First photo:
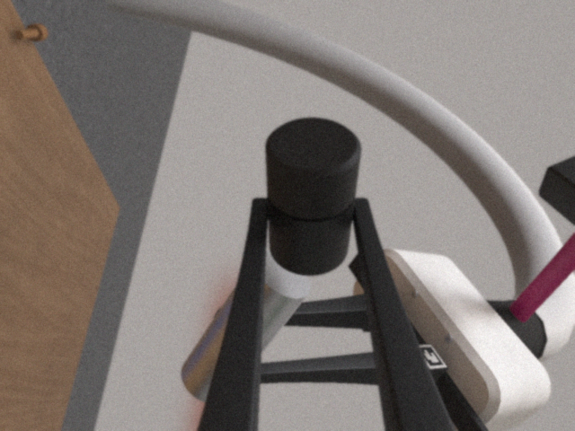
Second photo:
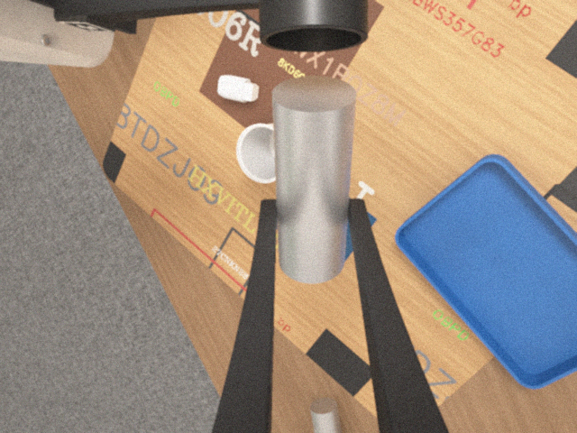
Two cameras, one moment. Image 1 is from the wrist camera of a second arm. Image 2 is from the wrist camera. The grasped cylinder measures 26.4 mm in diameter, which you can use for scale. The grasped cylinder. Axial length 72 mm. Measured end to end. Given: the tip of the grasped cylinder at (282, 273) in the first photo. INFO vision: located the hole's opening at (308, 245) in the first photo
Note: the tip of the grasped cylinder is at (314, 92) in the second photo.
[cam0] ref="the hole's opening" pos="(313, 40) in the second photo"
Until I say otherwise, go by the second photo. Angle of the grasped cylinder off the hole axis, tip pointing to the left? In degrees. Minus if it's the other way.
-1
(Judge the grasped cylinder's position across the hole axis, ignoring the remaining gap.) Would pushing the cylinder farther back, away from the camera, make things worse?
Yes
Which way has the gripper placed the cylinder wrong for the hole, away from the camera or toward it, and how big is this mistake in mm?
Away from the camera, 11 mm.
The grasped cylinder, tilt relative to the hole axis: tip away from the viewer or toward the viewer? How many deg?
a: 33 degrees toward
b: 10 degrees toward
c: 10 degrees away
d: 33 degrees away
a
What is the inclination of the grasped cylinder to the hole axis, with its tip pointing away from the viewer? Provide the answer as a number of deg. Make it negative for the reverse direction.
-33
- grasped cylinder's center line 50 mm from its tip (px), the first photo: (227, 350)
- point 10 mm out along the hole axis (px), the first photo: (307, 261)
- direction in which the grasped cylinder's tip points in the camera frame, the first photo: [0.50, -0.74, -0.45]
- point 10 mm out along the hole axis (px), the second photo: (313, 76)
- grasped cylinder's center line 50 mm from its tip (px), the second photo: (312, 217)
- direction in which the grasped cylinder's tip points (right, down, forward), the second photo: [-0.02, -0.78, -0.62]
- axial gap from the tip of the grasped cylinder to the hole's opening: 13 mm
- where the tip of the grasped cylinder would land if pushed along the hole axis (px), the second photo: (313, 49)
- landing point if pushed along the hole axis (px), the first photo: (282, 252)
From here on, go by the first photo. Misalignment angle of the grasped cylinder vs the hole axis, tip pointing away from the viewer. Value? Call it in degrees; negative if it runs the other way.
15
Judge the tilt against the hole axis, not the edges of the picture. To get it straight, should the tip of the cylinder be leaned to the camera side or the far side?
Lean it 15° to the camera side.
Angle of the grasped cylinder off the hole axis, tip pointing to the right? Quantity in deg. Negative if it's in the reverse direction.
30
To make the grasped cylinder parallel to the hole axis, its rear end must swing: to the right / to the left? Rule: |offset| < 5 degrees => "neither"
right
